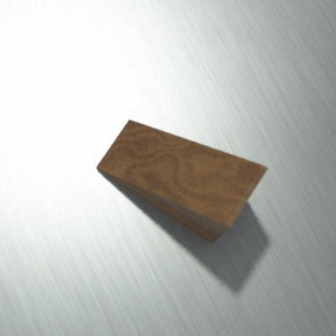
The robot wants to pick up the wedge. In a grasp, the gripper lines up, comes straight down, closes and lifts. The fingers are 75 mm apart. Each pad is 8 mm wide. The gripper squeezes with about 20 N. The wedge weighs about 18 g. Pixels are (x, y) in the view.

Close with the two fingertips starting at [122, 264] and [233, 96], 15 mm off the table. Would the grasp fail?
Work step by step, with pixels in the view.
Way in: clear.
The fingers overlap it by 16 mm from their tips.
Width at the pads: 22 mm
Once gripped, the pads press on it head-on.
Weight: about 18 g
Center of mass: [190, 184], 5 mm horizontally from the middle of where it's gripped
The pads can hold that.
Answer: No
